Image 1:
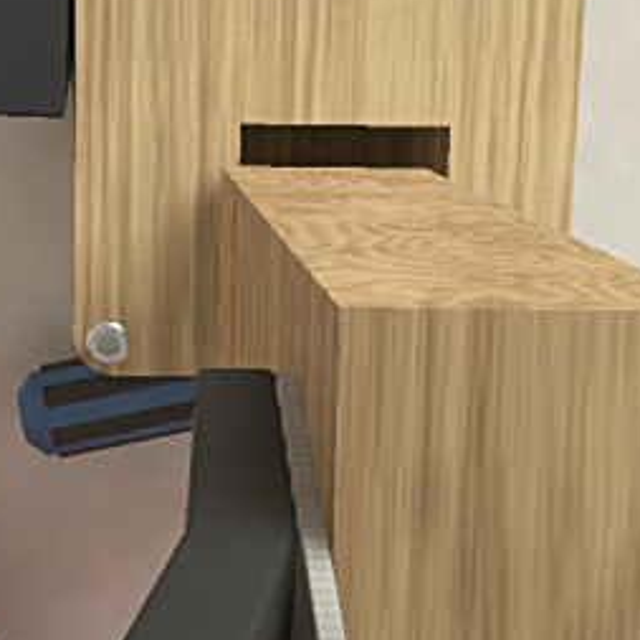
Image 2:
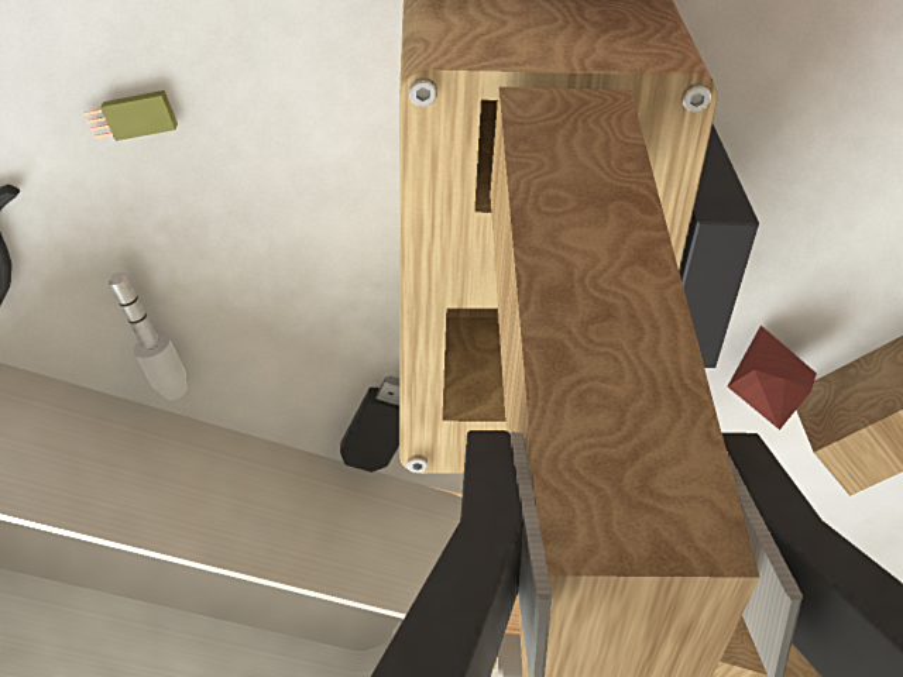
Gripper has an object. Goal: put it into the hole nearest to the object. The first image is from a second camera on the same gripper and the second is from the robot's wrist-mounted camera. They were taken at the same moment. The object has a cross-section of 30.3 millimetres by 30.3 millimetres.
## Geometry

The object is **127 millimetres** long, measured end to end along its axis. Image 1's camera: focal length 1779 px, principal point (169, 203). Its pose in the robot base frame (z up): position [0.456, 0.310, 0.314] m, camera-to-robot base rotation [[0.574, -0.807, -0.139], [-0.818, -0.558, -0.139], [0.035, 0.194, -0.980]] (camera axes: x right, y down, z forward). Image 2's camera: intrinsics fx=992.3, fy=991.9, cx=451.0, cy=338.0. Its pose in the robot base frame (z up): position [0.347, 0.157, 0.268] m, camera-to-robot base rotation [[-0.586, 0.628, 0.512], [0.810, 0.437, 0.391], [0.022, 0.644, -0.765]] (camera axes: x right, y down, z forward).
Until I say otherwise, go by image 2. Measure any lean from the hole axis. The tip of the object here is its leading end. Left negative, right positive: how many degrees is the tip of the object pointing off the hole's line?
2°

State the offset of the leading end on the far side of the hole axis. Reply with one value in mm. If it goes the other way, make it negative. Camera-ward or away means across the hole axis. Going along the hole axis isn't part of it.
-5

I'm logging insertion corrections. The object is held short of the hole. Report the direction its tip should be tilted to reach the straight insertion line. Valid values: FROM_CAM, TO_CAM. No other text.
FROM_CAM

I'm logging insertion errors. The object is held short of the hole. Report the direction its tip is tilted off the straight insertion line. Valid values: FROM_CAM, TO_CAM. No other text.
TO_CAM

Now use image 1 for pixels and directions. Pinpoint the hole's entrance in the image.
(342, 228)

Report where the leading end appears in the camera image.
(321, 269)

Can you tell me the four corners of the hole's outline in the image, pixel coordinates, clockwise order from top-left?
(240, 123), (450, 126), (440, 330), (235, 329)

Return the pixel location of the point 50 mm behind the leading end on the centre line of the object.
(374, 329)

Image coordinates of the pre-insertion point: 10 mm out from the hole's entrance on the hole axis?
(351, 243)

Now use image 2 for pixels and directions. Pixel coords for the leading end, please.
(557, 144)

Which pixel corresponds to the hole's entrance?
(541, 159)

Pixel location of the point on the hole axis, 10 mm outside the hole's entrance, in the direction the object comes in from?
(545, 180)

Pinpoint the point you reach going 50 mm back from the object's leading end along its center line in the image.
(579, 285)

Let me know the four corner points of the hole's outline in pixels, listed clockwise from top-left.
(480, 99), (613, 102), (596, 214), (474, 212)

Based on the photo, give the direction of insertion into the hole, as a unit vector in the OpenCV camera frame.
[-0.02, -0.64, 0.76]

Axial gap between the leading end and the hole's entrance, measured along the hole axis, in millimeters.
3 mm

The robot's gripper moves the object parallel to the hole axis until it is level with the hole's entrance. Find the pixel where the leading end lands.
(556, 138)

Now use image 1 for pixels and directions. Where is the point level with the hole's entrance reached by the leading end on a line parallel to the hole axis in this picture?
(319, 265)

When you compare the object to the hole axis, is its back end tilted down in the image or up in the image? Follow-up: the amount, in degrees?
Up, 5°

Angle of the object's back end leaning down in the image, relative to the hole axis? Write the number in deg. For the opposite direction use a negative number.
-5
